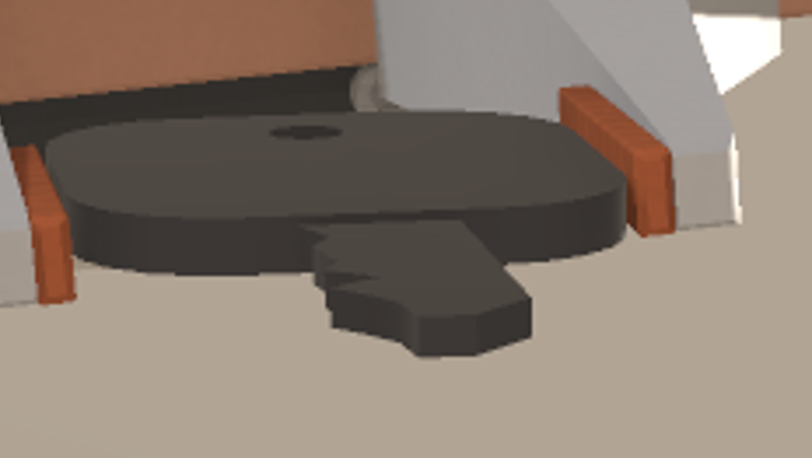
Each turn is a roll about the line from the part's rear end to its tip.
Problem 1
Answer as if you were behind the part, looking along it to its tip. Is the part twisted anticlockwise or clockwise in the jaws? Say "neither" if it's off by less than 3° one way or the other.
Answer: Anticlockwise

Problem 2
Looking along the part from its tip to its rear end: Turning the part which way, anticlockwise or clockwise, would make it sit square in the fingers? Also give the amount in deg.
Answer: 4.2° anticlockwise
